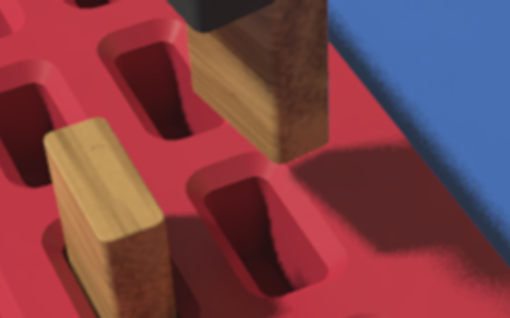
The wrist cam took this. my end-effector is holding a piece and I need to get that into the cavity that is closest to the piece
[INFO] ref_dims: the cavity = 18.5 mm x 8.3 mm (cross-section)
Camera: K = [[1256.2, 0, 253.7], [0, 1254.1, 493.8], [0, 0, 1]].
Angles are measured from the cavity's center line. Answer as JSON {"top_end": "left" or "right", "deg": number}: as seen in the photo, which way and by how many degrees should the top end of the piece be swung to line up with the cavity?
{"top_end": "right", "deg": 2}
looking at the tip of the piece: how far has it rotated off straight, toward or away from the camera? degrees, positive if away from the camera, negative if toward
-4°
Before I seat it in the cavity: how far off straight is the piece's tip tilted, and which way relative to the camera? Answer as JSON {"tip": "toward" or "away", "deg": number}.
{"tip": "toward", "deg": 4}
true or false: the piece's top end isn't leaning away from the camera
false
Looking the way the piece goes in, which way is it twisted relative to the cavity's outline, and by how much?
Counterclockwise, 8°
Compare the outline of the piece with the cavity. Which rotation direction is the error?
Counterclockwise
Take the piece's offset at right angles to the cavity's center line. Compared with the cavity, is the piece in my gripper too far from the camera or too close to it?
It's too far from the camera.
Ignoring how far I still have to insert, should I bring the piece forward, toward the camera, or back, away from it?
I should bring it forward.
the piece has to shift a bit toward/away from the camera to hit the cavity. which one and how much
toward, 2.9 mm
